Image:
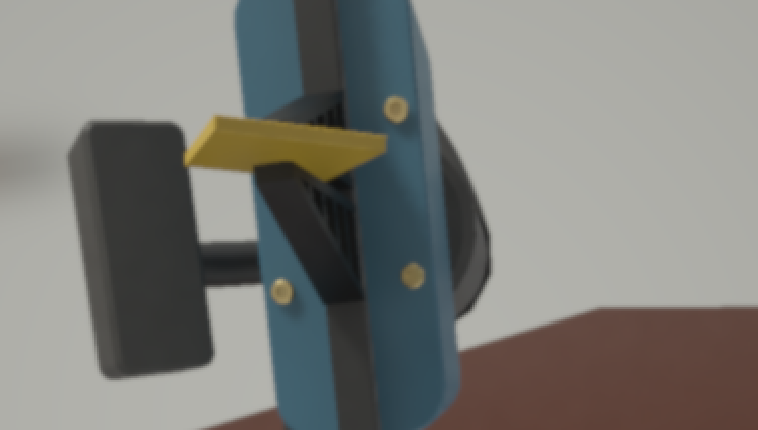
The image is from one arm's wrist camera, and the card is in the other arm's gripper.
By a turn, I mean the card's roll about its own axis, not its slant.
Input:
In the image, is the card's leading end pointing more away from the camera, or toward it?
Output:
toward
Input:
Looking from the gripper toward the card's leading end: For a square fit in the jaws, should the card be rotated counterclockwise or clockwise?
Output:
clockwise
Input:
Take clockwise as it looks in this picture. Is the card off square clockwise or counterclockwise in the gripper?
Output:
clockwise
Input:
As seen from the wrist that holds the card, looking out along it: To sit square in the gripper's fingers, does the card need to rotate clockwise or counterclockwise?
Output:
clockwise
